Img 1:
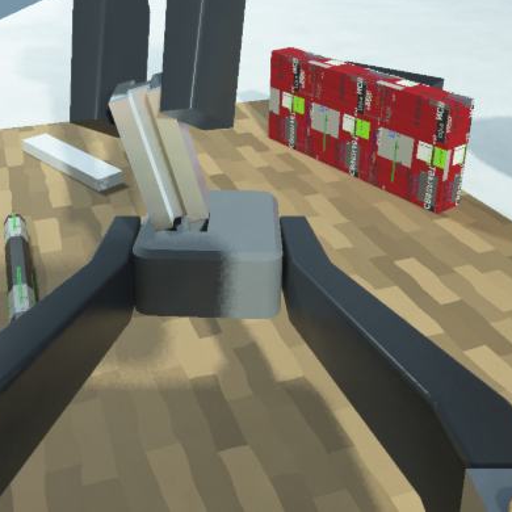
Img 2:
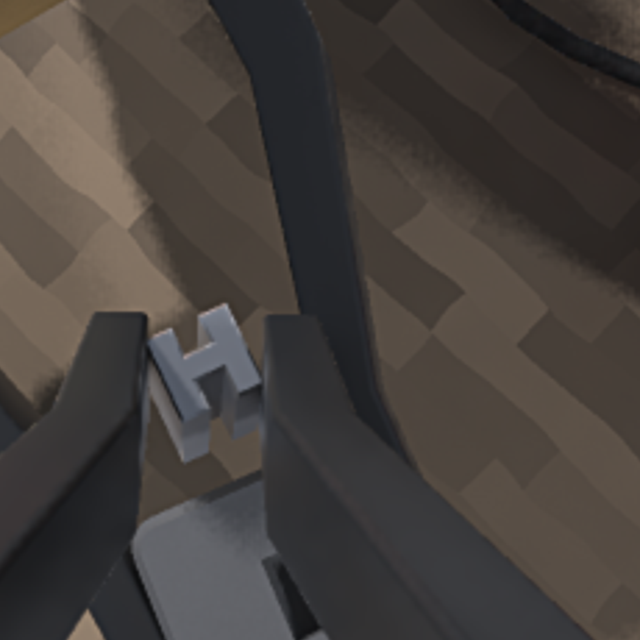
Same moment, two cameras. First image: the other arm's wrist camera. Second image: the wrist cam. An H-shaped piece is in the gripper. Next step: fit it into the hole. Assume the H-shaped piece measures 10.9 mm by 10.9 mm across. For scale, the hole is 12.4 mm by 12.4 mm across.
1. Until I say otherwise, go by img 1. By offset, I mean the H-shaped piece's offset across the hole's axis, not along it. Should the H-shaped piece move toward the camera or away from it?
away
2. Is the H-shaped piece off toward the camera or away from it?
toward
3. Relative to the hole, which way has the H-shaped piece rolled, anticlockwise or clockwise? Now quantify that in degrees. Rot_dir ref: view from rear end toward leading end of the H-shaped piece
3 degrees anticlockwise
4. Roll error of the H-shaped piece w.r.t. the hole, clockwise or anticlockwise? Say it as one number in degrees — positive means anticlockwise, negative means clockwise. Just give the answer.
3
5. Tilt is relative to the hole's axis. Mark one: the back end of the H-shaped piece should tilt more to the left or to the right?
right
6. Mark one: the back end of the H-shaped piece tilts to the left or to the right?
left
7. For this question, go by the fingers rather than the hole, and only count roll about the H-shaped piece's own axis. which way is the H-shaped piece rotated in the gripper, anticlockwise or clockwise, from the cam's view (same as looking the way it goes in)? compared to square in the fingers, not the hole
anticlockwise
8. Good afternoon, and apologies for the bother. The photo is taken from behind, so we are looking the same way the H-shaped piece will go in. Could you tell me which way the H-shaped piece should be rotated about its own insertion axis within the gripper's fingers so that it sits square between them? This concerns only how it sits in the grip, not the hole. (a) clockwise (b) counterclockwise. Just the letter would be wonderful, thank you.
a
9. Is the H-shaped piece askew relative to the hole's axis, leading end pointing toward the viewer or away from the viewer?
away
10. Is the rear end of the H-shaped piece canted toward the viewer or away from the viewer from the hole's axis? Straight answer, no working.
toward
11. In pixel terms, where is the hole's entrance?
[183, 220]
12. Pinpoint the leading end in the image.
[183, 213]
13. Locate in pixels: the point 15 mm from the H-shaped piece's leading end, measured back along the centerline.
[160, 146]
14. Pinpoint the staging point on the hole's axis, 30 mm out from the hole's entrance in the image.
[181, 101]
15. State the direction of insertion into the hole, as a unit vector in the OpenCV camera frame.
[0.00, 0.95, 0.31]
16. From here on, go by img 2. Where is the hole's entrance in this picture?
[318, 584]
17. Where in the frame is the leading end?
[203, 410]
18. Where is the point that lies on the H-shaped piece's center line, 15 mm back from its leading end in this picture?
[203, 385]
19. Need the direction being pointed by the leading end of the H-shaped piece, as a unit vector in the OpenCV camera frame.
[0.01, 0.35, 0.94]
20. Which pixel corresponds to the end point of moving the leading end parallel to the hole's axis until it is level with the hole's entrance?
[222, 412]
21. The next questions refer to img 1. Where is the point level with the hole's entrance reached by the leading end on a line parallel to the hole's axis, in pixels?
[184, 273]
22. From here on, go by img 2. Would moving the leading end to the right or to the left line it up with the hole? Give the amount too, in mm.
13.5 mm right
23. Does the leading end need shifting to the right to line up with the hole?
yes
